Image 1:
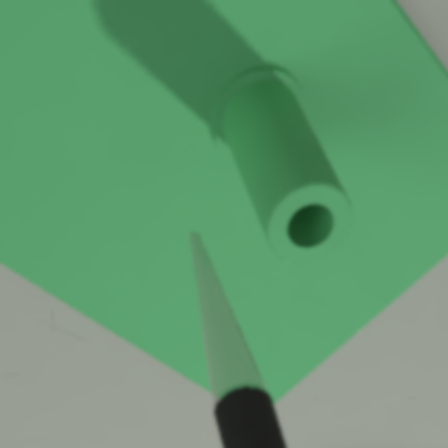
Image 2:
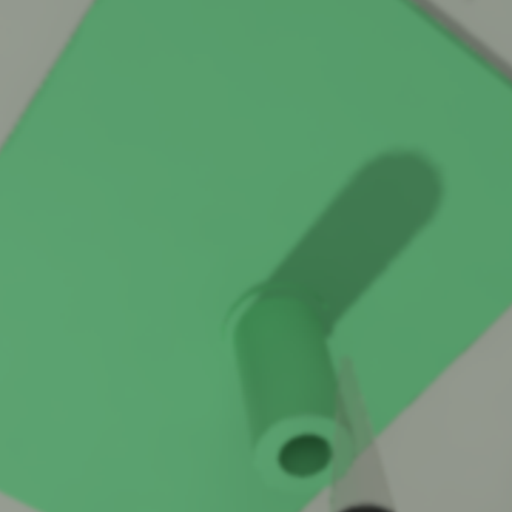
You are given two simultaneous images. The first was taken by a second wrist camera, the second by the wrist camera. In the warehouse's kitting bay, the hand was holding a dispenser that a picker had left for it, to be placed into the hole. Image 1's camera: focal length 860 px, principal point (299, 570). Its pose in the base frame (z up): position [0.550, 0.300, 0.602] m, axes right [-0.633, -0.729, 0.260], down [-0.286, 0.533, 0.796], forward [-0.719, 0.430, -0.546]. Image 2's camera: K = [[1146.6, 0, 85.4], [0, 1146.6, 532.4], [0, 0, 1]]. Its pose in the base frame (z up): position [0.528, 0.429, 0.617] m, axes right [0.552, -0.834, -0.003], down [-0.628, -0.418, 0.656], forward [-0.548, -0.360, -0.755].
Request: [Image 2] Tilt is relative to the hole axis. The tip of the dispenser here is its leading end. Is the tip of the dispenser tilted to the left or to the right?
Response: The tip is tilted to the right.
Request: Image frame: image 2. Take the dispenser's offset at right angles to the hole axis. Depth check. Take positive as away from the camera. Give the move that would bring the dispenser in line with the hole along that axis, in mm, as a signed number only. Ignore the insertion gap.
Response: +23
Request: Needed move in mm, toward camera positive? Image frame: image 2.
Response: -23 mm
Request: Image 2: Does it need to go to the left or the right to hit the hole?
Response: left
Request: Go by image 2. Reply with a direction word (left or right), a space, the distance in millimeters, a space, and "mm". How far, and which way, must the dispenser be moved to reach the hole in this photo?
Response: left 10 mm
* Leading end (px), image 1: (194, 235)
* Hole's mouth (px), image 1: (310, 226)
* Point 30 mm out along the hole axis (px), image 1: (358, 328)
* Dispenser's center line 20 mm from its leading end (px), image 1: (218, 319)
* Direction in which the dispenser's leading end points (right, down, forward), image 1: [-0.25, -0.85, 0.46]
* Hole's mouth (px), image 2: (305, 455)
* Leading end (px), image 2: (345, 360)
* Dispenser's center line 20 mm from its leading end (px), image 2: (354, 442)
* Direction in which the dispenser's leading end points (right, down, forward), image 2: [0.11, -0.67, 0.74]
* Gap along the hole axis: 9 mm
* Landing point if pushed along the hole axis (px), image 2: (336, 329)
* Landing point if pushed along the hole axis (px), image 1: (184, 205)
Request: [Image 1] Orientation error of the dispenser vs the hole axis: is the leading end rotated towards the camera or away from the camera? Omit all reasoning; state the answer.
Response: Towards
